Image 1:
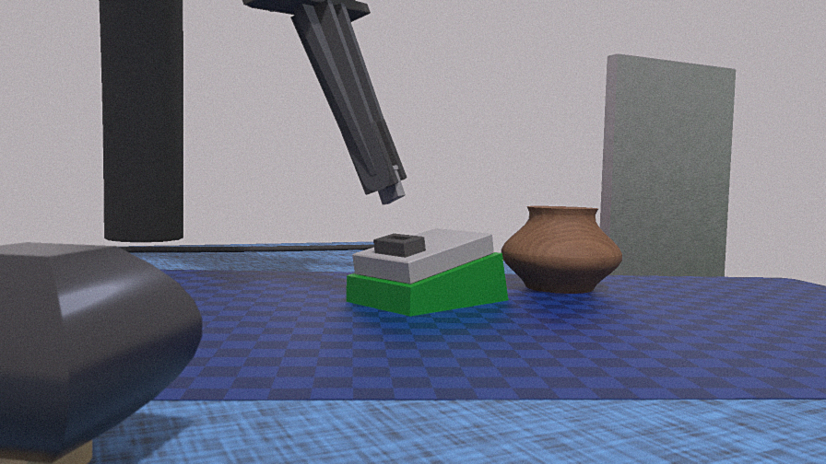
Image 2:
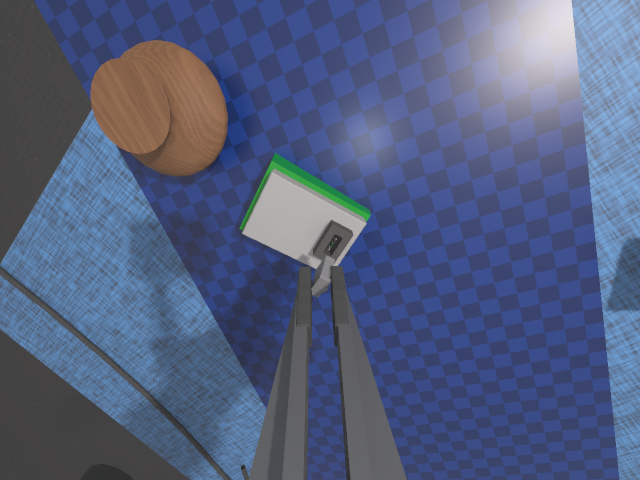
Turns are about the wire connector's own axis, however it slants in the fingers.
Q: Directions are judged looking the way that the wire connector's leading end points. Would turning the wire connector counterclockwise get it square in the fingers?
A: Yes
